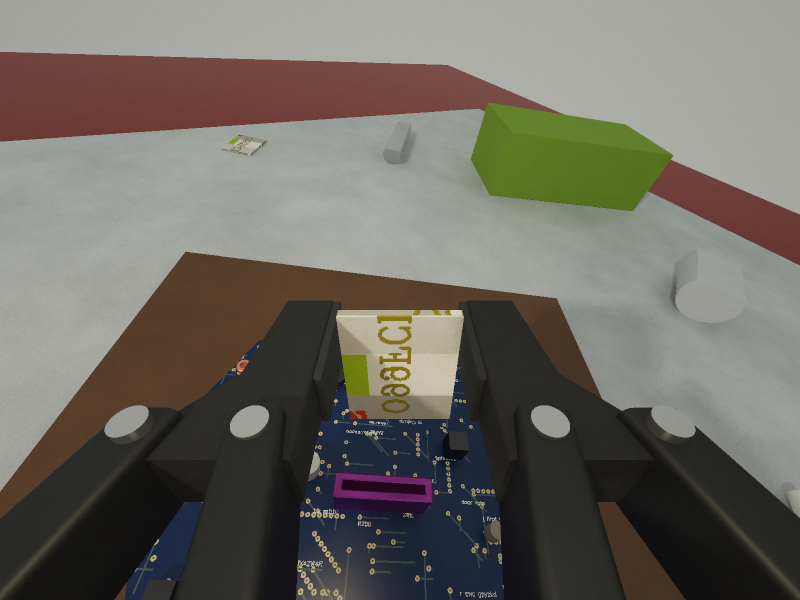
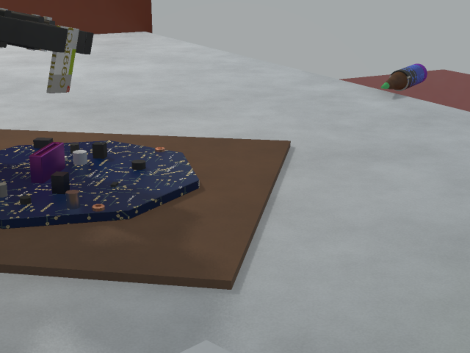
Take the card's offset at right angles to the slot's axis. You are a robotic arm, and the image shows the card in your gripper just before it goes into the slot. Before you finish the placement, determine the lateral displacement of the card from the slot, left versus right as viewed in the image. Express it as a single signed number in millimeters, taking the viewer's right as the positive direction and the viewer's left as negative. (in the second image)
+7 mm
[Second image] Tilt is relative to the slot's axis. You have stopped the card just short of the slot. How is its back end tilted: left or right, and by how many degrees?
Right, 13°
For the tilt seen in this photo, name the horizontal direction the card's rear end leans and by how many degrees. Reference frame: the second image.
Right, 13°
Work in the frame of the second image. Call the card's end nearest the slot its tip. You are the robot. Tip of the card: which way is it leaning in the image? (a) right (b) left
b
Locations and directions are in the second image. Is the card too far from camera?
No
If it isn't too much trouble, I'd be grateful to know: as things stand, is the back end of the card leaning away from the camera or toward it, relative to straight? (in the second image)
Away
